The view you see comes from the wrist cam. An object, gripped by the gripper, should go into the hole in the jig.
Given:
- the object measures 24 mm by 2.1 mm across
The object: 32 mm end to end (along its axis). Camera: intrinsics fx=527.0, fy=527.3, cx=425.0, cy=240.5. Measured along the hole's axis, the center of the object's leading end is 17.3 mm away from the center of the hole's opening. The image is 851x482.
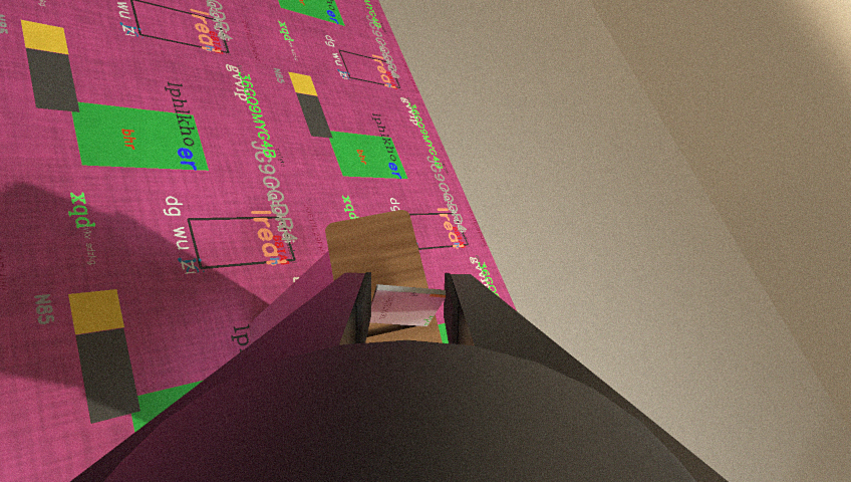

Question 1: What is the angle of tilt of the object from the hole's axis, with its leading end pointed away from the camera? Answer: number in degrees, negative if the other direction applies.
-2
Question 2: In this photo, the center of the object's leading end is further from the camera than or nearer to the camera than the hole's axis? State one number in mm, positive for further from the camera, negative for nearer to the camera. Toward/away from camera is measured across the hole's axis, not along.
-3.1
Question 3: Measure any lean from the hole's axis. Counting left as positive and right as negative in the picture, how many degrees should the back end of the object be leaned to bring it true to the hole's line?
10°
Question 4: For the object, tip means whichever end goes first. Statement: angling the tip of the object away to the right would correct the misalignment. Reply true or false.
true
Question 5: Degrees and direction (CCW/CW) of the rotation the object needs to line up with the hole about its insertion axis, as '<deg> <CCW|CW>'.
13 CCW
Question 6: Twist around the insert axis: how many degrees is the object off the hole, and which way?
13°, clockwise
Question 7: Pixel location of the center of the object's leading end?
(396, 321)
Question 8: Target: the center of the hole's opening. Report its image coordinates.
(393, 327)
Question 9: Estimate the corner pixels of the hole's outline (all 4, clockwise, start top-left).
(363, 329), (422, 316), (424, 324), (364, 338)
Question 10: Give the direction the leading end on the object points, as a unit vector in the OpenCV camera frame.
[-0.21, 0.47, 0.86]
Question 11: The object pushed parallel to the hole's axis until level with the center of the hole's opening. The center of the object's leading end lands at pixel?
(397, 334)
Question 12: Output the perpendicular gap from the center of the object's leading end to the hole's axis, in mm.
3.4 mm
